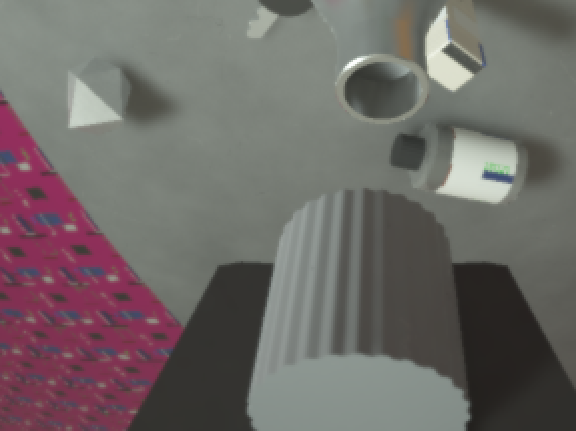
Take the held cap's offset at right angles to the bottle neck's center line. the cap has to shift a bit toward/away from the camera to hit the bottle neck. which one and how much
away, 2.2 mm
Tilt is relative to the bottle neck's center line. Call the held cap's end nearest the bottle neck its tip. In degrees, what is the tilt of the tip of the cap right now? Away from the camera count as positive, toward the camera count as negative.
+13°
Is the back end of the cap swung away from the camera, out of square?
No
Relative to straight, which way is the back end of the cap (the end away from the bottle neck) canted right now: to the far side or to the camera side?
Camera side
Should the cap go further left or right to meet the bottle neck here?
right
